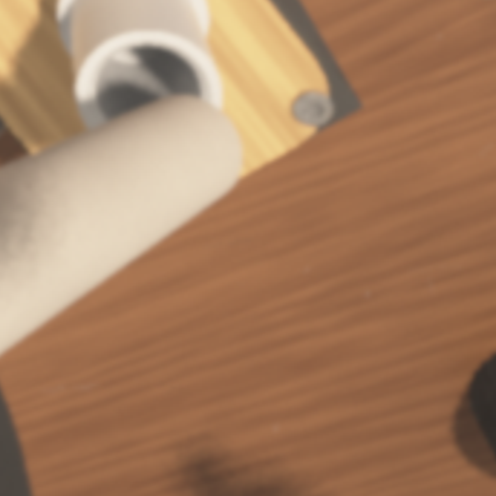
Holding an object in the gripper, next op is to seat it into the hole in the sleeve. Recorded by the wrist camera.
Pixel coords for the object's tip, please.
[187, 148]
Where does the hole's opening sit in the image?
[148, 96]
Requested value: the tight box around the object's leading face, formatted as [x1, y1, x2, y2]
[135, 95, 242, 202]
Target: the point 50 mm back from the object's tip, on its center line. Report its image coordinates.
[34, 233]
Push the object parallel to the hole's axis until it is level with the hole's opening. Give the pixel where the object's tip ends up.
[178, 114]
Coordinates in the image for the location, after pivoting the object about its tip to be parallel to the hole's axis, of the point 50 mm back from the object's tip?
[253, 402]
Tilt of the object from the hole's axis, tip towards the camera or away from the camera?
Away
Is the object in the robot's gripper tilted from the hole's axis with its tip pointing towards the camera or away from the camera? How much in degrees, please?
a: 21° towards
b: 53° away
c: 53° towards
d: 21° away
d
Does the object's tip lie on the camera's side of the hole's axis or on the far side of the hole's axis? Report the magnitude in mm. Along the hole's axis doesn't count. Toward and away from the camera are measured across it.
Far side, 3.7 mm
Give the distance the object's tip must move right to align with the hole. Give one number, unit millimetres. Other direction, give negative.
-3.6
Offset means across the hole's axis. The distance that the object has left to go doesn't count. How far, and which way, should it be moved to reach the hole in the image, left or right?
3.6 mm left
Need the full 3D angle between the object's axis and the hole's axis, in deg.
29°
